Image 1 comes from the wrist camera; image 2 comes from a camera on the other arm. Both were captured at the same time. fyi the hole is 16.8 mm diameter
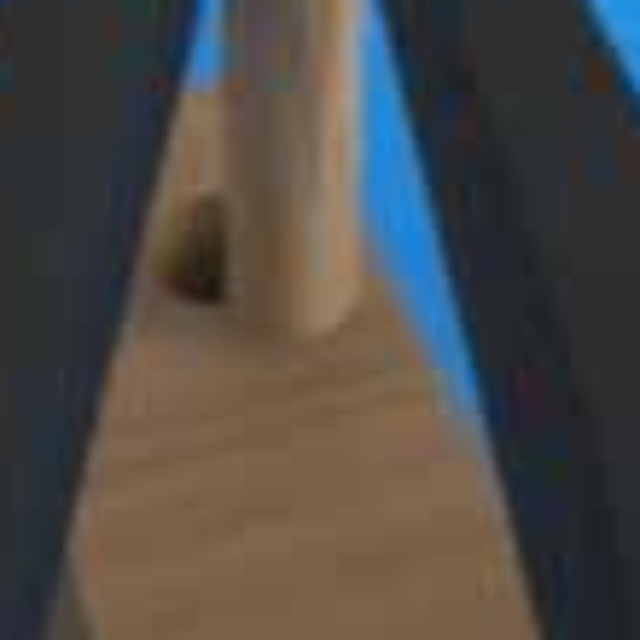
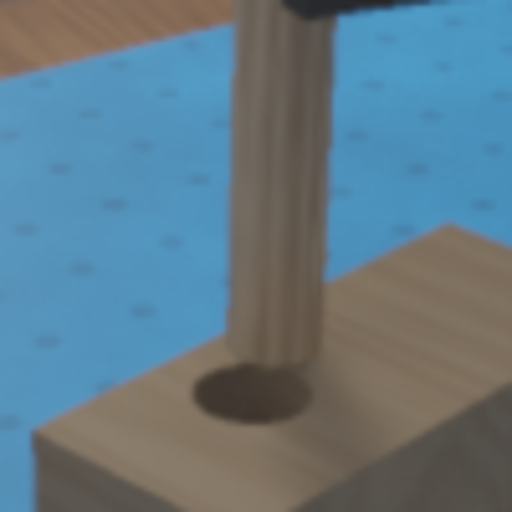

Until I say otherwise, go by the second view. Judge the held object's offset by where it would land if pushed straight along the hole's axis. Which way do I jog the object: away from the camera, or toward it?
toward
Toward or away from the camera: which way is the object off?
Away from the camera
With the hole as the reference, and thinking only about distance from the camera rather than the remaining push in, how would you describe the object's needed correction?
Closer to the camera
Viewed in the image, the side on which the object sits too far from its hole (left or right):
Right
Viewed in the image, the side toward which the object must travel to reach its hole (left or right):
Left
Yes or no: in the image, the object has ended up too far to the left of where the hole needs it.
No
